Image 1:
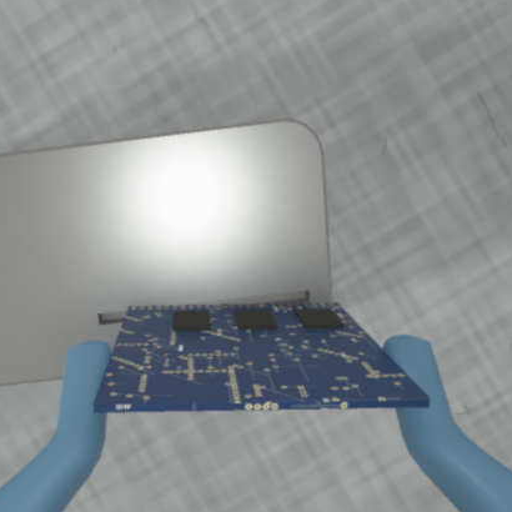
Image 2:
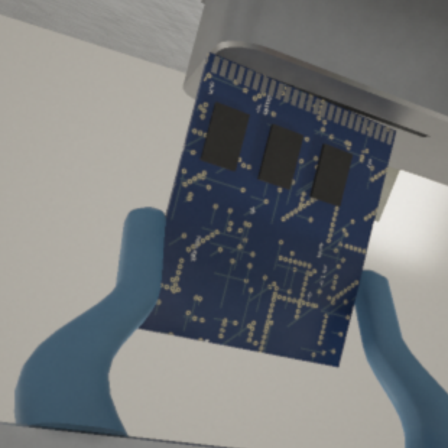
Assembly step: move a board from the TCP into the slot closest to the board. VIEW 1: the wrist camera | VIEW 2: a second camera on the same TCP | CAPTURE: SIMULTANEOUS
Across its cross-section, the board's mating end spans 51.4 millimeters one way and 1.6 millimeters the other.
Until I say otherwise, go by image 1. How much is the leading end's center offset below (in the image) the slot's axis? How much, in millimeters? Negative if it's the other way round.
-0.3
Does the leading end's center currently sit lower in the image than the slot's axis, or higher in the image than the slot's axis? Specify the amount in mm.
0.3 mm higher
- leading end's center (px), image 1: [232, 307]
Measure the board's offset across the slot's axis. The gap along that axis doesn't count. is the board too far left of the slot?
no
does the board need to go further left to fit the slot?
yes
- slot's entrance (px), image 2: [335, 103]
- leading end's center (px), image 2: [308, 94]
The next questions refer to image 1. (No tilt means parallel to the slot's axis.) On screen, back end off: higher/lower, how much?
Lower, 4°
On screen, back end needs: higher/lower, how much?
Higher, 4°
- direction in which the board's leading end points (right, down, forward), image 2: [0.25, -0.97, 0.04]
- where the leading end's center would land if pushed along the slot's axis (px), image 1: [232, 306]
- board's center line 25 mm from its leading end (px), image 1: [241, 336]
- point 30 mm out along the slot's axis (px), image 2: [301, 225]
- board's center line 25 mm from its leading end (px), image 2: [282, 198]
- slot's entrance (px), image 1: [203, 307]
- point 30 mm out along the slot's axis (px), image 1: [205, 335]
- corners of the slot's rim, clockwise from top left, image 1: [97, 313], [309, 289], [310, 301], [99, 325]
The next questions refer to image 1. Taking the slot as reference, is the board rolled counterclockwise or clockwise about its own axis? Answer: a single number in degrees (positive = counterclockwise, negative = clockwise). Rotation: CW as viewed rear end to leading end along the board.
-6
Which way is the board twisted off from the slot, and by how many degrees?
Clockwise, 6°
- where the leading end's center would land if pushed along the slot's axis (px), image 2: [309, 93]
